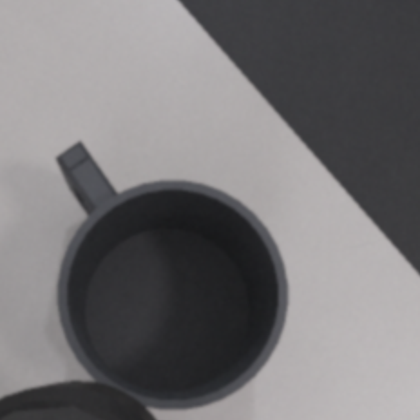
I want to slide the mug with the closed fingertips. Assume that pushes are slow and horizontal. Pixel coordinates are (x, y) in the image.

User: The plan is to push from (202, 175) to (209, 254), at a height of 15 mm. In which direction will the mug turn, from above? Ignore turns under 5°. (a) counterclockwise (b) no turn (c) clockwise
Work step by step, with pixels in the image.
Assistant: In the image, it goes mostly down.
The center of mass is at (161, 293). Projected to the push's height, it's at (160, 297).
The push's line passes right of the center of mass.
Pushing down, right of the center of mass, turns it clockwise.
Answer: c
